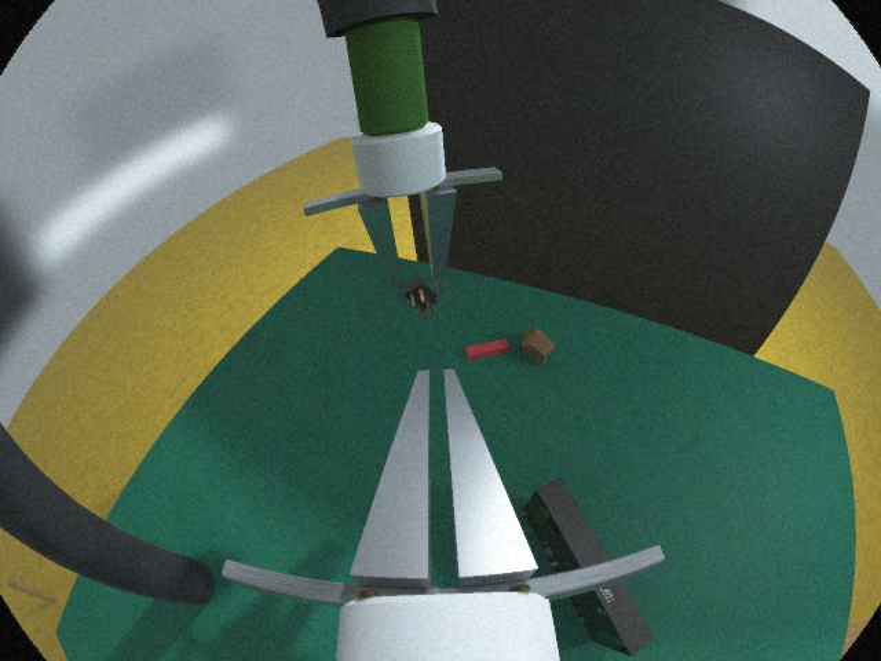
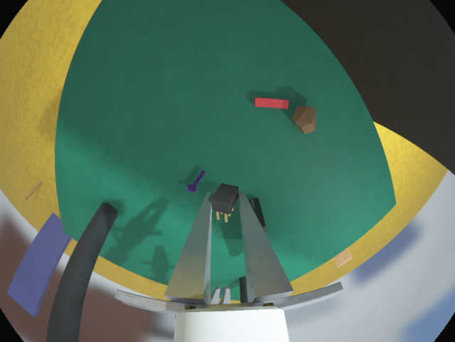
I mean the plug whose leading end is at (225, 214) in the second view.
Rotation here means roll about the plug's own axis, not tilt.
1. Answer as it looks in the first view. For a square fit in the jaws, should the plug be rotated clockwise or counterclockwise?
Clockwise
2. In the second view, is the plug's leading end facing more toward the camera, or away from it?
Away
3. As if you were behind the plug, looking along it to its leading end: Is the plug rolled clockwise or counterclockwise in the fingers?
Clockwise
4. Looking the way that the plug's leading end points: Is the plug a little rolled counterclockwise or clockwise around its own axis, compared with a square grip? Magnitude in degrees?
Clockwise, 23 degrees
